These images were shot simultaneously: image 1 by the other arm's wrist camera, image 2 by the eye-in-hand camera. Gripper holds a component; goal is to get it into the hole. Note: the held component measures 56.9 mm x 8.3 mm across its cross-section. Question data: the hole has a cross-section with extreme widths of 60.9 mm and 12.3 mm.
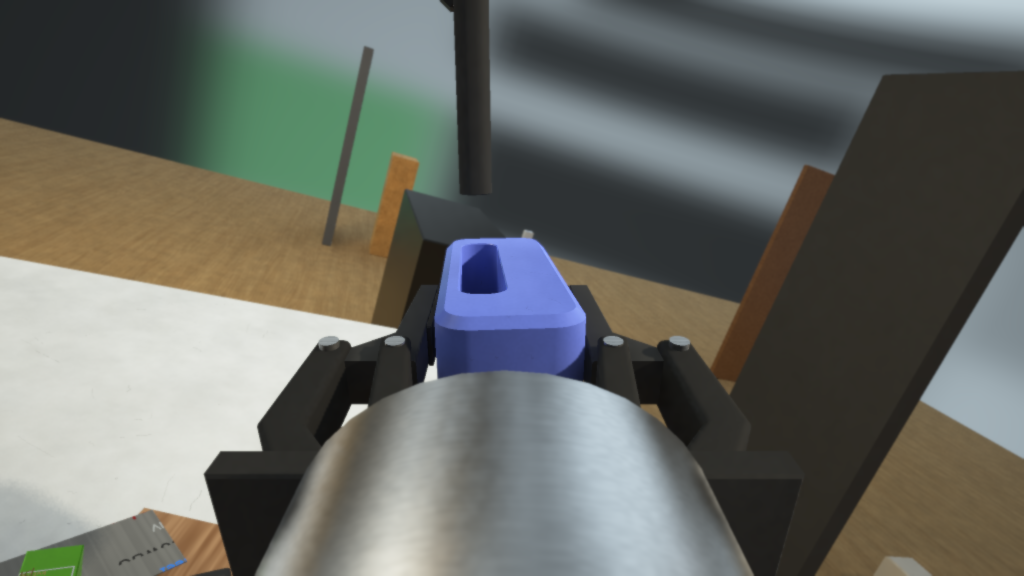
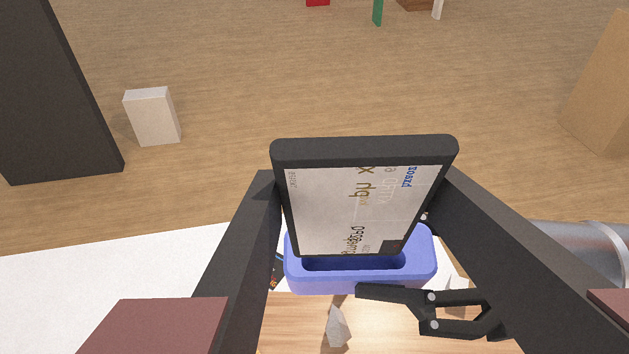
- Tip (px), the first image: (474, 184)
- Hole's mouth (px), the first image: (480, 264)
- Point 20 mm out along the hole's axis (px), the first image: (479, 197)
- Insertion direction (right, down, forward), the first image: [0.01, 0.96, 0.29]
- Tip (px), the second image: (346, 249)
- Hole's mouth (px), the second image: (353, 259)
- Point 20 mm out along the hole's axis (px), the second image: (356, 248)
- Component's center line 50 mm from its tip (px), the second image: (353, 210)
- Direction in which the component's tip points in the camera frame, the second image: [0.02, 0.49, 0.87]
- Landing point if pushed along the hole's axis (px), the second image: (344, 261)
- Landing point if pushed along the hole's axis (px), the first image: (476, 260)
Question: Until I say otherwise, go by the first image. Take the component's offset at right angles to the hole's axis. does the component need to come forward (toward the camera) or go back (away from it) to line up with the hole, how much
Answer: forward, 5 mm
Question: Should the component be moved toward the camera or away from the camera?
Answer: toward the camera
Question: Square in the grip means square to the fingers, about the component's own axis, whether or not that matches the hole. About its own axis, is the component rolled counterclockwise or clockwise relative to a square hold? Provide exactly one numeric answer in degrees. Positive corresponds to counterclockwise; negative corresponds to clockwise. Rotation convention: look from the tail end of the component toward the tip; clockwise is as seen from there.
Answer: 0.0
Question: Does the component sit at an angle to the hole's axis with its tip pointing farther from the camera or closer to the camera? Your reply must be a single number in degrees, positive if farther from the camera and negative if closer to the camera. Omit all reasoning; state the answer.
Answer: -0.4
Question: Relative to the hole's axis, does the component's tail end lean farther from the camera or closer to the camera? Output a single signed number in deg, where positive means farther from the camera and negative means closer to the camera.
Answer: 0.4
